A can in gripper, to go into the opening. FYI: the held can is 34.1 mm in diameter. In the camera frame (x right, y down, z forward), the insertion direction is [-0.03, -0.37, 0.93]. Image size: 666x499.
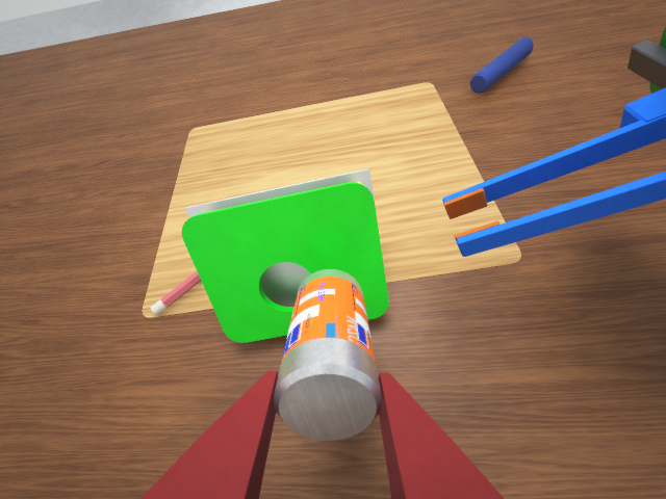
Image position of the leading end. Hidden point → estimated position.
(330, 296)

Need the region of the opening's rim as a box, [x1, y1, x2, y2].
[258, 262, 315, 311]

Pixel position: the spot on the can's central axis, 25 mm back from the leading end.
(329, 327)

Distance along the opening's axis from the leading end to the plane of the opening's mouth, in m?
0.0305 m

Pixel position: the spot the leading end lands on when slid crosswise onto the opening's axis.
(279, 315)

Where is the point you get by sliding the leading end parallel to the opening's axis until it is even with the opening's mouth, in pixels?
(329, 270)

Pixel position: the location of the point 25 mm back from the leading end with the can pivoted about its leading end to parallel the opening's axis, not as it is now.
(331, 326)

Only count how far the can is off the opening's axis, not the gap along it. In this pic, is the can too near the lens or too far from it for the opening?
Too near

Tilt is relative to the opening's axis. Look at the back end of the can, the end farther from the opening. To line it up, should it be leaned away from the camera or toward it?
Toward it
